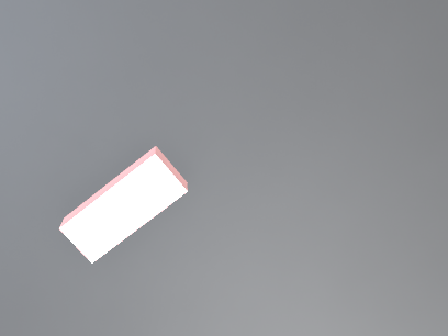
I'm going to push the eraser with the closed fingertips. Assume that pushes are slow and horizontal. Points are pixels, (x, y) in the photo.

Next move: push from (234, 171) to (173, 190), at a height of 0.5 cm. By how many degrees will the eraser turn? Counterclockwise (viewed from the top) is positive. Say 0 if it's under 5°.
0
